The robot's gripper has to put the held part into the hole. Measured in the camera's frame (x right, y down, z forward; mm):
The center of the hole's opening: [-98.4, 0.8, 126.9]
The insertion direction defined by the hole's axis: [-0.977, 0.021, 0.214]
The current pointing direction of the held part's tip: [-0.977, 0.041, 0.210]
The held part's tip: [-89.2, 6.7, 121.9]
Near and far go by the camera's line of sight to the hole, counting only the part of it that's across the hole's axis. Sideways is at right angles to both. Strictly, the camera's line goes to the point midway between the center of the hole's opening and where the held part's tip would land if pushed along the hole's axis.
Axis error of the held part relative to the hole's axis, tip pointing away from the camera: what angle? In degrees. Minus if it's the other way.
-0.2
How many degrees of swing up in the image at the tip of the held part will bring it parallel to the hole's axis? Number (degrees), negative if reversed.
+1.1
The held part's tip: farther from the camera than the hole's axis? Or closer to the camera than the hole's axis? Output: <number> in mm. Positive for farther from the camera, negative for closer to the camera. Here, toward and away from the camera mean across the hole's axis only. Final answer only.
-3
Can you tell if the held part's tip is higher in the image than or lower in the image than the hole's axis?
lower
